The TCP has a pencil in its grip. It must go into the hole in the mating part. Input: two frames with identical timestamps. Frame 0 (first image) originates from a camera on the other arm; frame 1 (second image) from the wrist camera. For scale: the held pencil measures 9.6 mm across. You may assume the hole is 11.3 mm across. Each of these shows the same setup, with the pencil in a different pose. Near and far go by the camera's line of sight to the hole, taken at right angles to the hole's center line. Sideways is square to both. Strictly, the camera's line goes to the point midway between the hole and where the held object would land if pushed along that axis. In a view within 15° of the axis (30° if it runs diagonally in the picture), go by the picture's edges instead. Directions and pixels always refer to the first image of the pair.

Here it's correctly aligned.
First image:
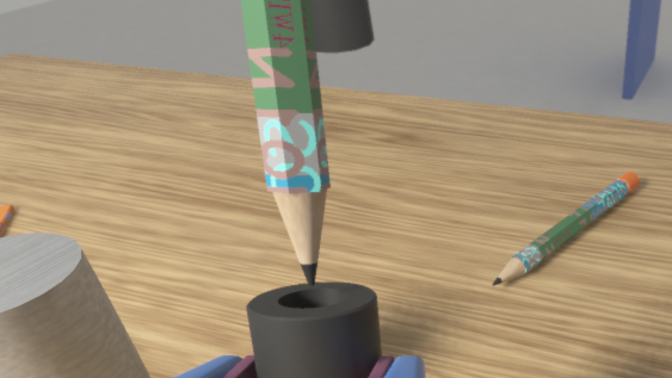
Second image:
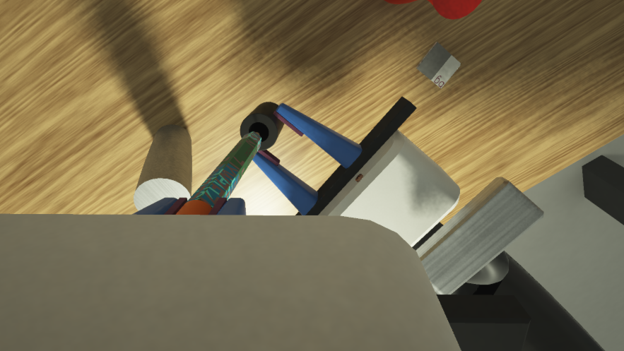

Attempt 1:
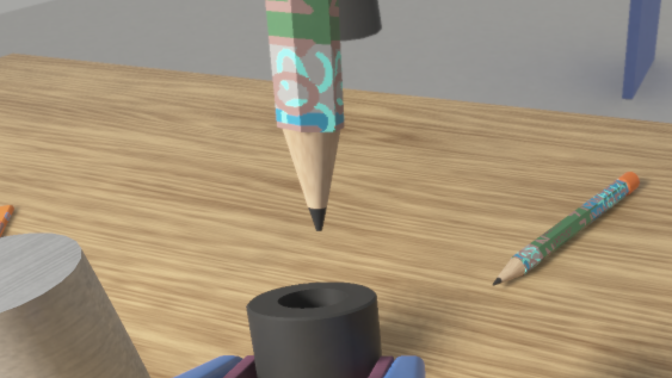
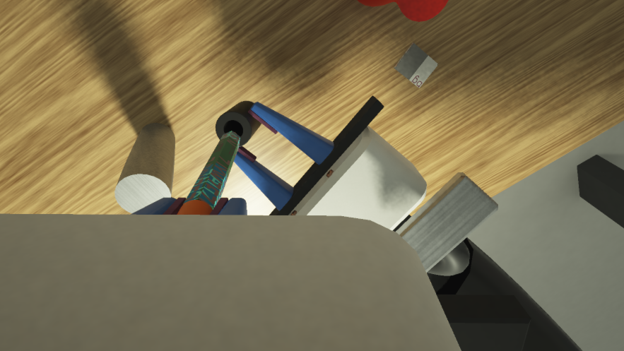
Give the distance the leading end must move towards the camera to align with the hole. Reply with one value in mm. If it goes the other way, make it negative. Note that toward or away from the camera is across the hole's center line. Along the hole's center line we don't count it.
-3.0

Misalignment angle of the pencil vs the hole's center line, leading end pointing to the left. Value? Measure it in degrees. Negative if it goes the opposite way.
2

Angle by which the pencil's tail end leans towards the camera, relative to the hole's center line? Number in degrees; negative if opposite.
7

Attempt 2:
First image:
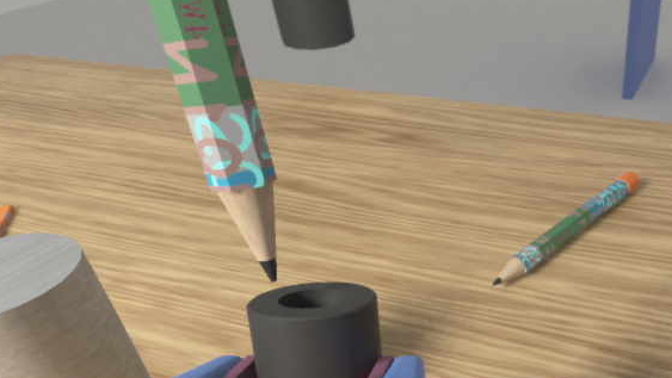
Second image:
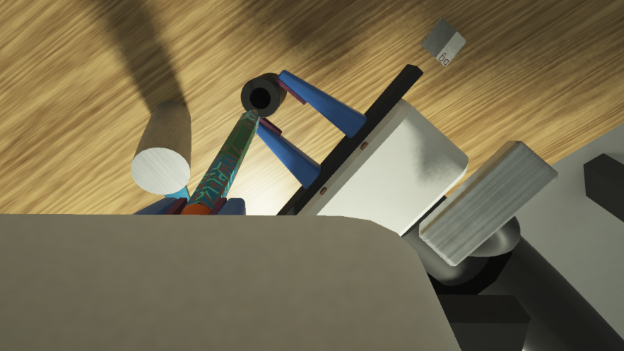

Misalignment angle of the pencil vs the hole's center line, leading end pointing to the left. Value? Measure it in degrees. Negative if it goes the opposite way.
-8

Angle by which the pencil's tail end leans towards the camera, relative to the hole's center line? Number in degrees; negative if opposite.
3
